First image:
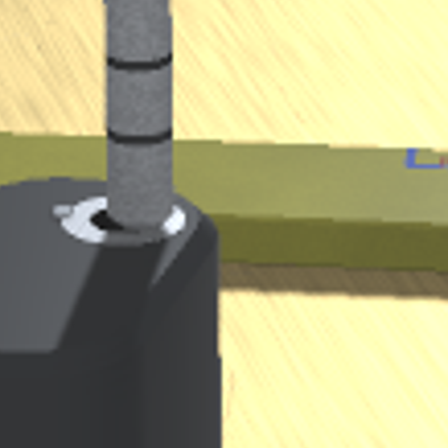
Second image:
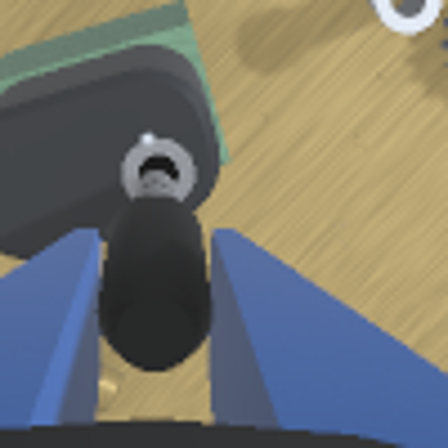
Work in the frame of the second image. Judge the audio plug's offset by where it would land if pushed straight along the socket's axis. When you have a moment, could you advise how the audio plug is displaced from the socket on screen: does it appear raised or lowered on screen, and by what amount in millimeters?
Lowered, 2.3 mm
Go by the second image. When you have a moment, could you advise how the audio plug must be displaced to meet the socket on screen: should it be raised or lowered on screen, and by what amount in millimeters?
Raised, 2.3 mm
